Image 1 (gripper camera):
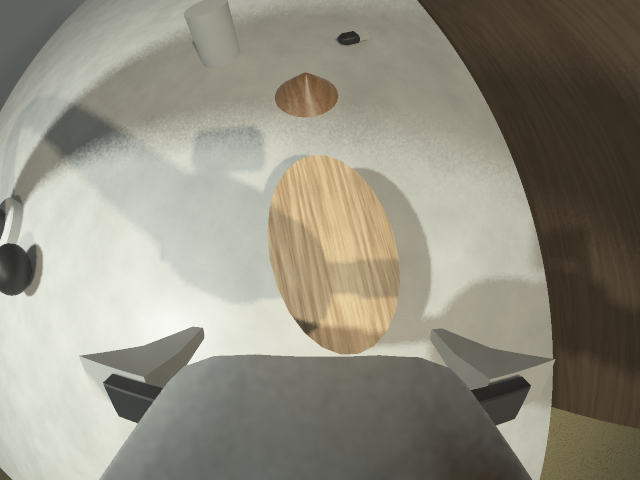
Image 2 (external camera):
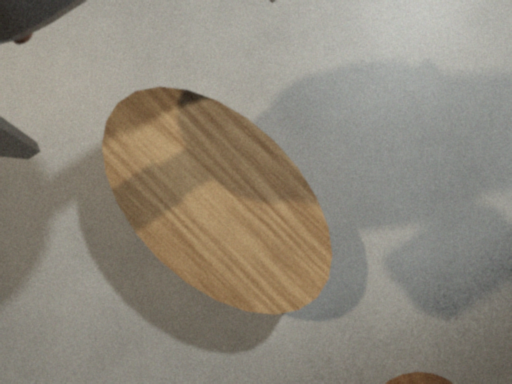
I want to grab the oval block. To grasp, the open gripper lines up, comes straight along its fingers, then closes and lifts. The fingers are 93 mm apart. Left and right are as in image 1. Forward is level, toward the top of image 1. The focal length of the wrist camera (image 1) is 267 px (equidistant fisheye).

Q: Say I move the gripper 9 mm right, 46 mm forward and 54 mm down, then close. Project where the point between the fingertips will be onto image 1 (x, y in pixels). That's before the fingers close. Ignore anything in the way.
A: (332, 253)

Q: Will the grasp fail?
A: No
